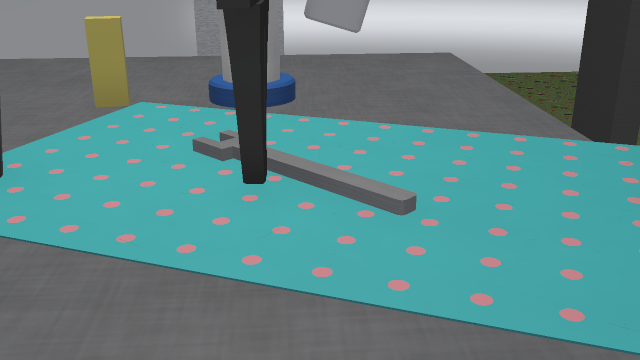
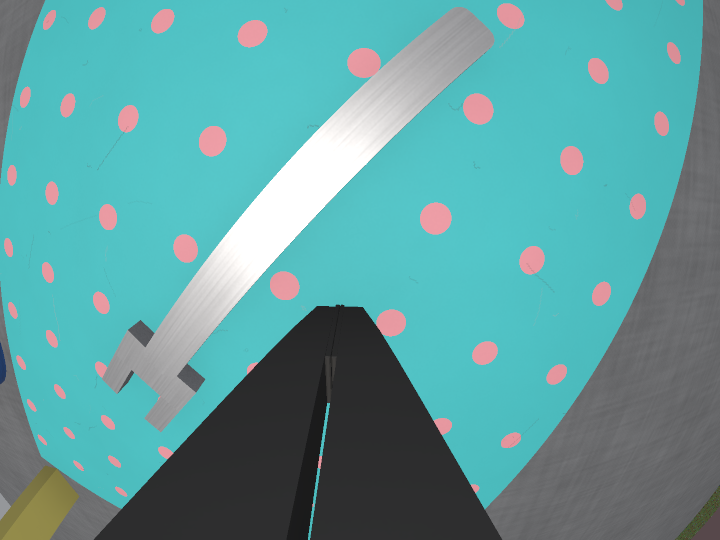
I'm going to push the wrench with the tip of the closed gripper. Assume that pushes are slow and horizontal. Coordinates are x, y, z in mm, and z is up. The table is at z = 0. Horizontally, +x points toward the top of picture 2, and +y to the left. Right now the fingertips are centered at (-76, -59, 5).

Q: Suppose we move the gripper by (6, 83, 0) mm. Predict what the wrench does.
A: It slides, and turns clockwise by about 20° (seen from above).

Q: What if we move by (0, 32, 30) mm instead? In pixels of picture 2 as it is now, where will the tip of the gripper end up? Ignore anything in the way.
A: (212, 369)

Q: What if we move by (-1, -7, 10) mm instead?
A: (360, 343)

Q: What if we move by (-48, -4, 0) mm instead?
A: (354, 432)

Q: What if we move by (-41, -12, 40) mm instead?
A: (378, 505)
